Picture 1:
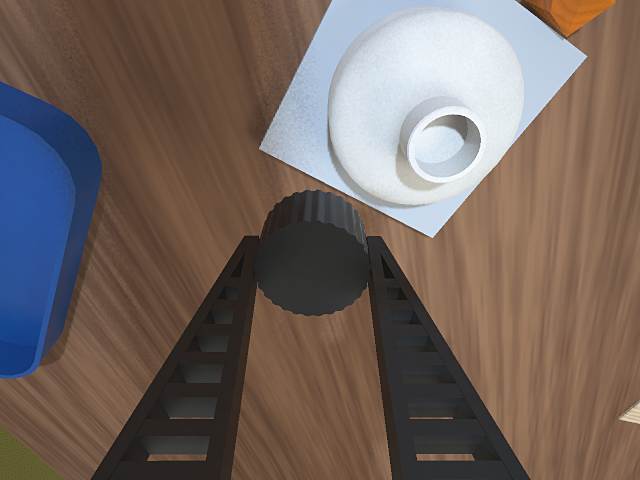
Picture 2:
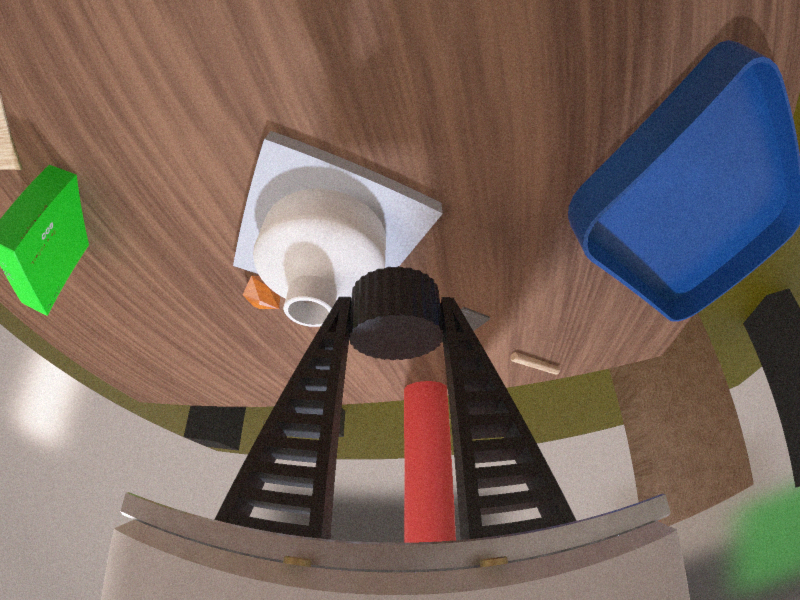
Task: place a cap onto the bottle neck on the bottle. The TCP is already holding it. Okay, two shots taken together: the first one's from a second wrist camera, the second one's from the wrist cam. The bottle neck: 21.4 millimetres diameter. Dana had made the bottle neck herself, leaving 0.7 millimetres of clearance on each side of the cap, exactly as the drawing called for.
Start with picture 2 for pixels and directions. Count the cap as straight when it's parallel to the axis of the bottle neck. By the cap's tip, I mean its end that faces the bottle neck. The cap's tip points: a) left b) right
a
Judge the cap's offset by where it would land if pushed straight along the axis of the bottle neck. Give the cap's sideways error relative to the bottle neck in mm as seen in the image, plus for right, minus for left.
+31 mm
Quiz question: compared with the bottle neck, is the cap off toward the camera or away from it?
Toward it
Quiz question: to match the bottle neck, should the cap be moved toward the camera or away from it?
Away from it
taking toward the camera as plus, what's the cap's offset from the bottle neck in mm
+29 mm
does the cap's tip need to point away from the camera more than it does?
yes
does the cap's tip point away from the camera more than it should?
no
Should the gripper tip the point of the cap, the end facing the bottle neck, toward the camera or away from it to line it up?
Away from it
